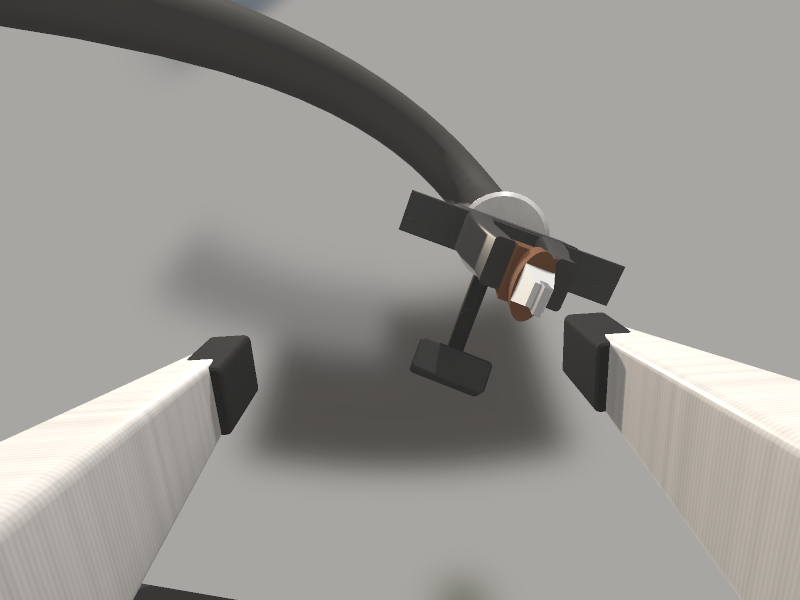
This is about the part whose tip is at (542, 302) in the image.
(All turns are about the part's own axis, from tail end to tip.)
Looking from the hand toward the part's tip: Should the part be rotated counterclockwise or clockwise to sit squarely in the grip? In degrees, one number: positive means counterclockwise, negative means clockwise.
0.0
